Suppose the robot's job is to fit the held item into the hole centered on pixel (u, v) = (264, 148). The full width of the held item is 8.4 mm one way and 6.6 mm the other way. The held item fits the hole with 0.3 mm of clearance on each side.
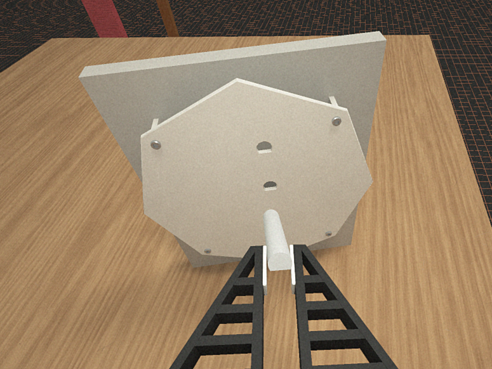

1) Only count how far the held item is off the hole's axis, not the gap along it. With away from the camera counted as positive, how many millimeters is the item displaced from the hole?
11 mm
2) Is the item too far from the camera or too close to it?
Too far from the camera, by 11 mm.
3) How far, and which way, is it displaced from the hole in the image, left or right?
1 mm left
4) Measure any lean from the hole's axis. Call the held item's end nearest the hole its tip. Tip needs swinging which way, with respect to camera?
Toward the camera.
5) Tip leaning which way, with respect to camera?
Away from the camera.
